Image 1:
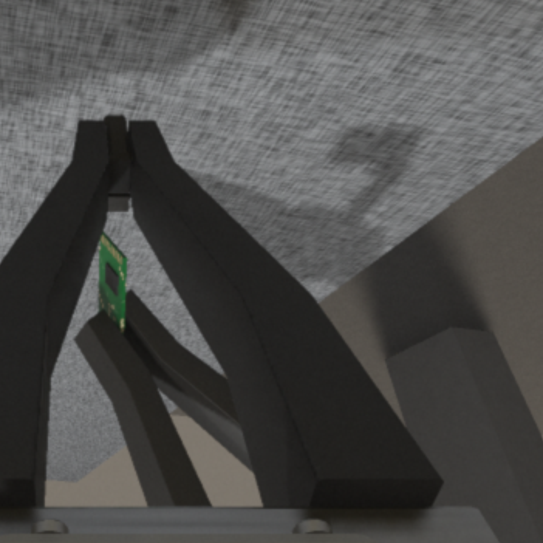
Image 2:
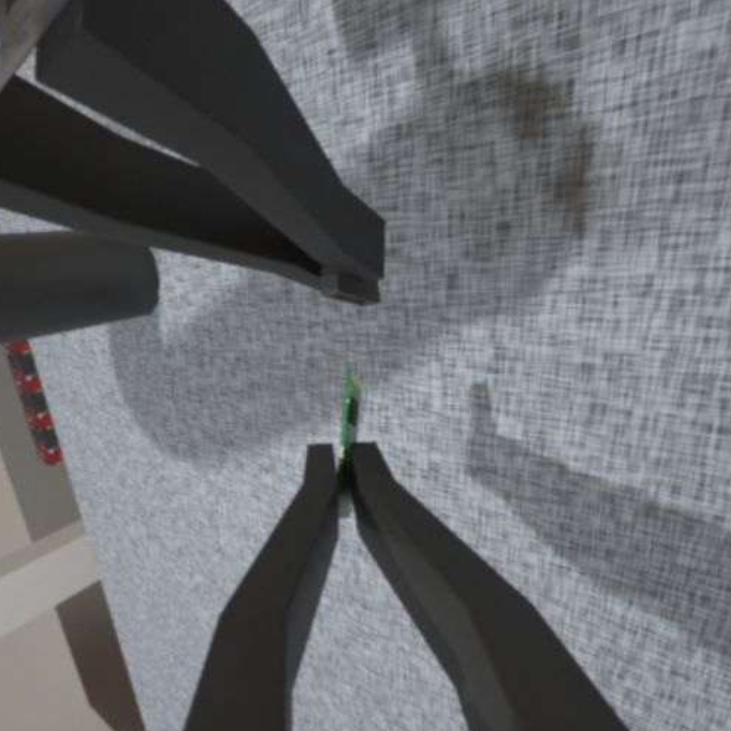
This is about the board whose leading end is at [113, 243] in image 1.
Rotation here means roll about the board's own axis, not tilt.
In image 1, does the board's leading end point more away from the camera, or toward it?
toward
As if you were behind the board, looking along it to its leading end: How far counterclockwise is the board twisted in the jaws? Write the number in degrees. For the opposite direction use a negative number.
17
